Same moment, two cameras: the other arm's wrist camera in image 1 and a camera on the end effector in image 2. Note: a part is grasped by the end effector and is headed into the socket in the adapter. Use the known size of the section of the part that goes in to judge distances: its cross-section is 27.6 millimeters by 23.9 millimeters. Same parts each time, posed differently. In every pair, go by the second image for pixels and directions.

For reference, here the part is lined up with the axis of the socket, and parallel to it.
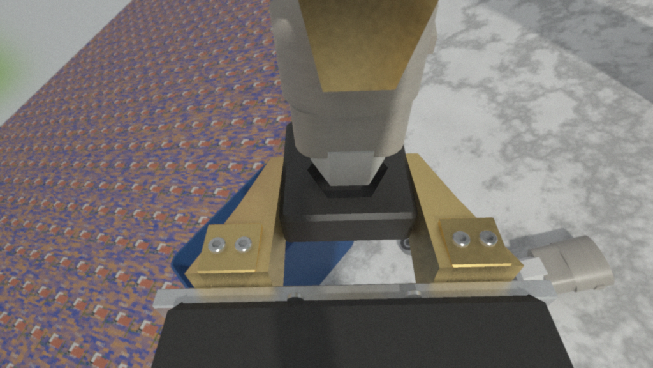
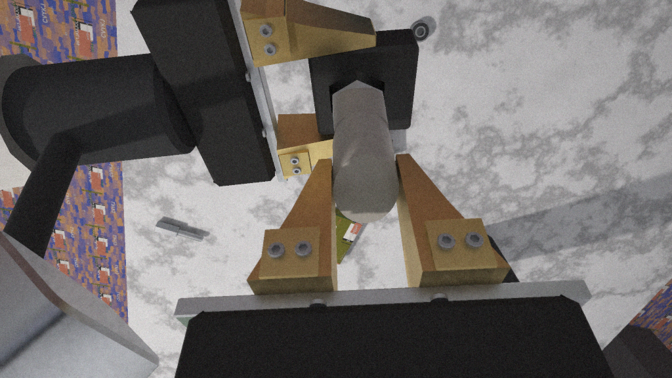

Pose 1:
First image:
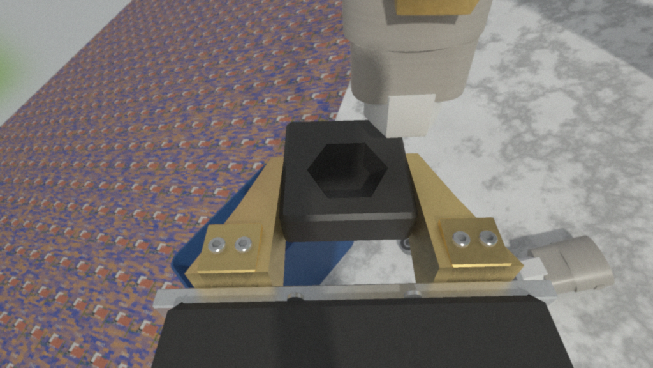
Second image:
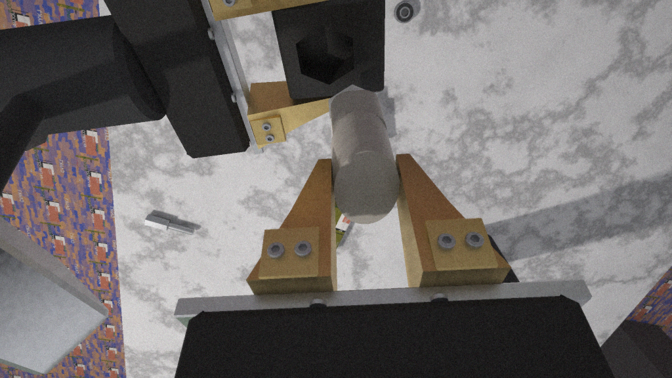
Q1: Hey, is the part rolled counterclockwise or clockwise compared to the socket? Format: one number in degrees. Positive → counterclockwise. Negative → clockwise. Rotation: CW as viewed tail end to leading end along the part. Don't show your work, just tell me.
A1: -1
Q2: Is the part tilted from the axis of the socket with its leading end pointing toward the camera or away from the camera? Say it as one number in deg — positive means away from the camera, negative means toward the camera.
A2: 2
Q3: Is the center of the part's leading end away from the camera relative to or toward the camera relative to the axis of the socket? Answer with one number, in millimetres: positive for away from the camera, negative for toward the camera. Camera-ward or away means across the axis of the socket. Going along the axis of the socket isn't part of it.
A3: 20
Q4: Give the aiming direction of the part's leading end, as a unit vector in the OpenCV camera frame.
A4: [-0.06, -0.71, 0.70]
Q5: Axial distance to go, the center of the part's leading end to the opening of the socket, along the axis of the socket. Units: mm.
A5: 16 mm

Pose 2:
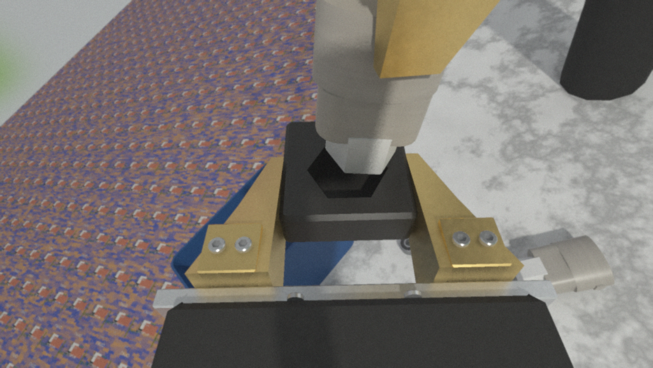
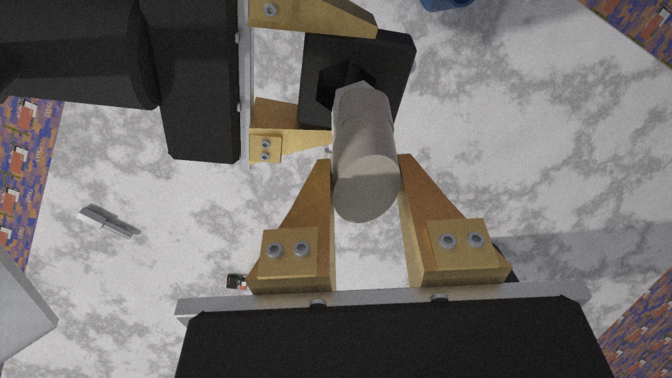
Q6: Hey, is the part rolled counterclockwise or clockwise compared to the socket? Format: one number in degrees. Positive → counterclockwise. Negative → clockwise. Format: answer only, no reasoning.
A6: 0
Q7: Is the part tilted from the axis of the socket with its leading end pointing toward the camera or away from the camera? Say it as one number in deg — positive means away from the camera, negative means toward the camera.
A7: -7
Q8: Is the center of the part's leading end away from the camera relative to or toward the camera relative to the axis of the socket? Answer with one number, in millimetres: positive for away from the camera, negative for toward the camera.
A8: 7
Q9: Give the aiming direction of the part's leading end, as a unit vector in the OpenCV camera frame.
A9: [-0.02, -0.76, 0.65]
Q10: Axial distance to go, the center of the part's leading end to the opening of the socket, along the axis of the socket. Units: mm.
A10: 2 mm

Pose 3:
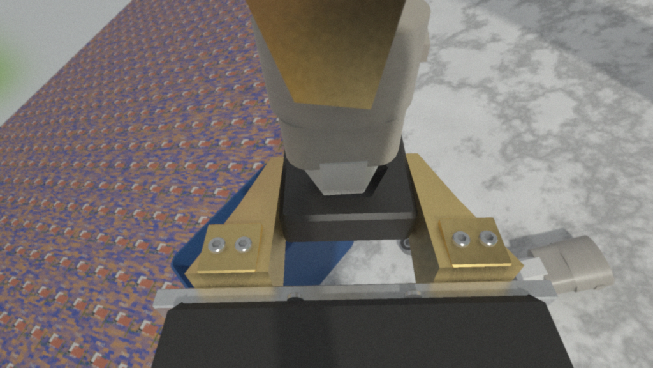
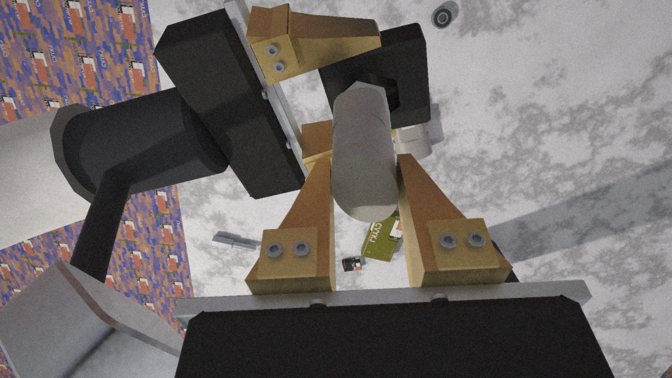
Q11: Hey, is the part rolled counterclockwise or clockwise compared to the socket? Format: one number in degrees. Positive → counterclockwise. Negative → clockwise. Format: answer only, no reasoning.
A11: 2
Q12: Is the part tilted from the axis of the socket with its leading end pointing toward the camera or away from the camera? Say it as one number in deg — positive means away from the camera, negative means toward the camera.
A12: 1
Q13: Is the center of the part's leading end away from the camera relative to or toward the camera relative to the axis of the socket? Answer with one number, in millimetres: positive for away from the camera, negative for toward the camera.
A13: -2
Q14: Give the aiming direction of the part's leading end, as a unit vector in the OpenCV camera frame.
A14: [0.04, -0.75, 0.66]
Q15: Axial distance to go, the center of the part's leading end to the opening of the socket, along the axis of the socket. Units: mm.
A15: 6 mm
